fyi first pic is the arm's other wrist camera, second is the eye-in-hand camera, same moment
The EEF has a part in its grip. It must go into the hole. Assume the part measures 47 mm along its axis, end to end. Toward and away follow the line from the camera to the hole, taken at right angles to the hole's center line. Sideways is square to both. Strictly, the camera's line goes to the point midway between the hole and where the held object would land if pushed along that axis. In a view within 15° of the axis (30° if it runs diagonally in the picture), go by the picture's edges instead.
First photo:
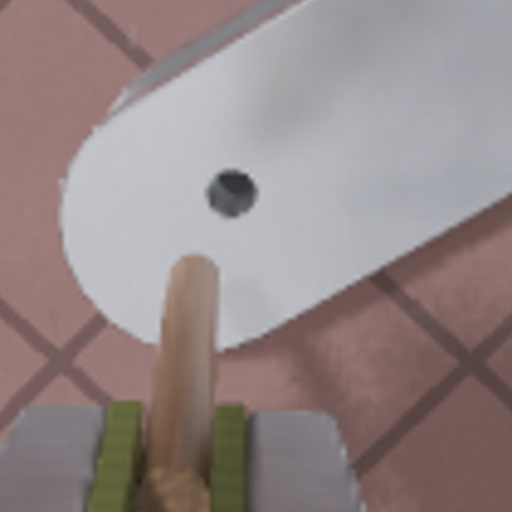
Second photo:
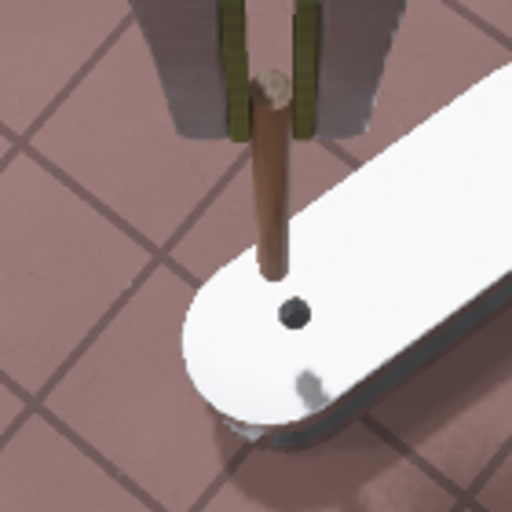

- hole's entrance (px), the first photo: (231, 194)
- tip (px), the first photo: (194, 279)
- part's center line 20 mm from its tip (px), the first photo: (186, 353)
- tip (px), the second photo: (274, 267)
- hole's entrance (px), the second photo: (294, 313)
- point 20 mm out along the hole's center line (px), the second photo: (278, 275)
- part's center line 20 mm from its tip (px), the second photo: (272, 204)
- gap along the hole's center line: 24 mm
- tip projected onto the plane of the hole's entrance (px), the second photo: (294, 313)
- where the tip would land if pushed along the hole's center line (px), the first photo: (231, 194)
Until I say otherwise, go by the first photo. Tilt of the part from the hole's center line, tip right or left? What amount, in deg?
left, 5 deg
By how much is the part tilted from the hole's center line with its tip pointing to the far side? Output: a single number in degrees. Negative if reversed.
+6
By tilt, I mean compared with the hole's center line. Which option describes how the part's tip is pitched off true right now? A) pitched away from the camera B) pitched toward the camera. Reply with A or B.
A
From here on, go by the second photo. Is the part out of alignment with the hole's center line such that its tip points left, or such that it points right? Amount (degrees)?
left, 8 deg
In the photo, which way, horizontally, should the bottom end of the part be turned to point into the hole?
Right
